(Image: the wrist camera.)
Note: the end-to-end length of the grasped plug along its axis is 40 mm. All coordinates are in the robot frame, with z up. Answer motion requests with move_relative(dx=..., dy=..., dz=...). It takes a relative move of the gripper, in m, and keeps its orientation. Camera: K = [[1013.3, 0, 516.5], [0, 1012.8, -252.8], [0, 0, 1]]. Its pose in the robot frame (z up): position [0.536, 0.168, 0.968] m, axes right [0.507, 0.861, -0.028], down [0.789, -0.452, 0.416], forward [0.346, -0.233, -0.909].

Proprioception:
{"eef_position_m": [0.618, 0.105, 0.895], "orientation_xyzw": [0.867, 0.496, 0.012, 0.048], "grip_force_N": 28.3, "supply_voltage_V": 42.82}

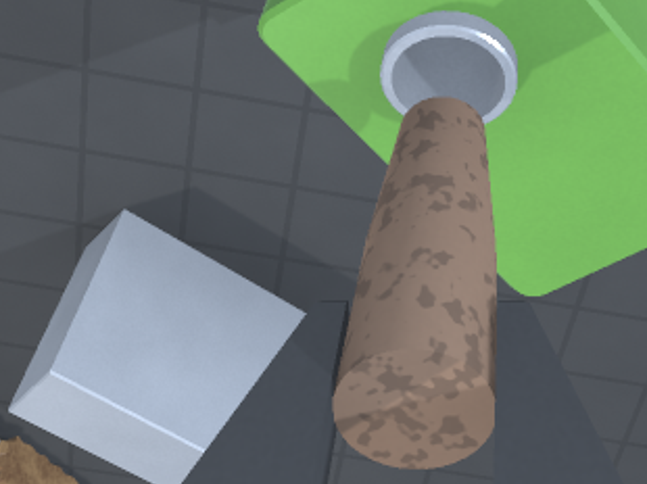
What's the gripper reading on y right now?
0.105
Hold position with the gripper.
move_relative(dx=0.000, dy=0.000, dz=0.000)
